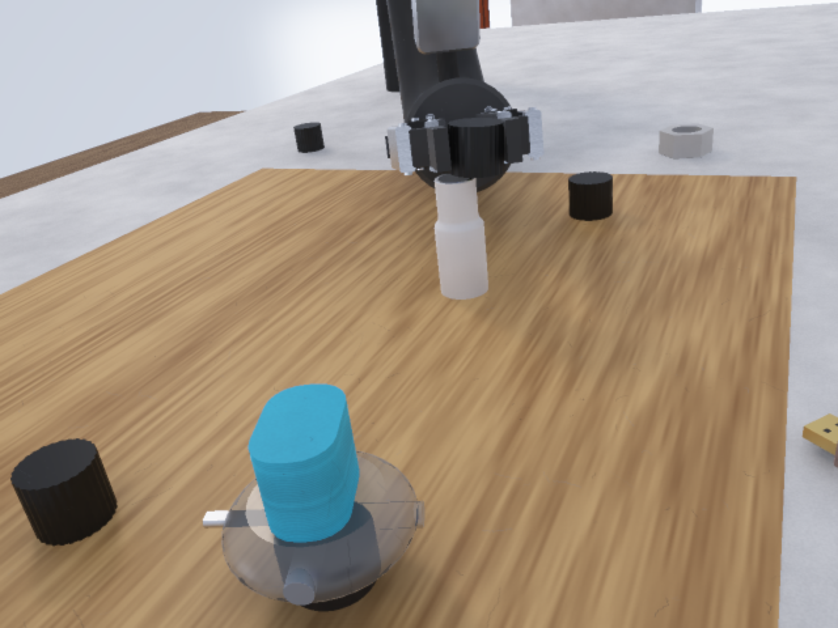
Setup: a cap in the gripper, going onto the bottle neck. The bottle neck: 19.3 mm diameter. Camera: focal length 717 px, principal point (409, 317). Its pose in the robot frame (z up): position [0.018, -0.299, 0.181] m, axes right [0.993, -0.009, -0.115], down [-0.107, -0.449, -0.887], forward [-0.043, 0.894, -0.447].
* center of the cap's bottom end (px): (476, 171)
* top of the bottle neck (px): (454, 177)
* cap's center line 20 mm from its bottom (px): (475, 127)
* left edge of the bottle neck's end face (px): (434, 179)
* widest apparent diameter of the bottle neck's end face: 41 px
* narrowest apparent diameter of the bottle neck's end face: 11 px
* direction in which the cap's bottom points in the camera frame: [0.05, 0.91, 0.41]
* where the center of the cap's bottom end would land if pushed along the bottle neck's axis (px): (476, 174)
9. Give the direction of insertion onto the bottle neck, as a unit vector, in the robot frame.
[0.00, 0.00, -1.00]
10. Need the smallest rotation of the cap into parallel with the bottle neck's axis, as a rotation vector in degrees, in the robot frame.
[2, -4, 0]
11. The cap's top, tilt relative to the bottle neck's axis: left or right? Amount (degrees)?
right, 4°
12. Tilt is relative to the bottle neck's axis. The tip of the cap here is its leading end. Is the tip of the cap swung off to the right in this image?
No.
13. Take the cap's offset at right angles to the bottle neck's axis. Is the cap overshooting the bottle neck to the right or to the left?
right
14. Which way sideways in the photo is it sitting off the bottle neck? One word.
right
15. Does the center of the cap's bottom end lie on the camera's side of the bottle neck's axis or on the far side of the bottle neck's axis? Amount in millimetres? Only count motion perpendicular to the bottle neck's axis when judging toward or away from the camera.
far side, 1 mm
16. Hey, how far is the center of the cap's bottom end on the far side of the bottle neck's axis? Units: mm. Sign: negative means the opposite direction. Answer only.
1
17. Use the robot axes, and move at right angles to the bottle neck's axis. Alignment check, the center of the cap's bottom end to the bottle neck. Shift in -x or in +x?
-x
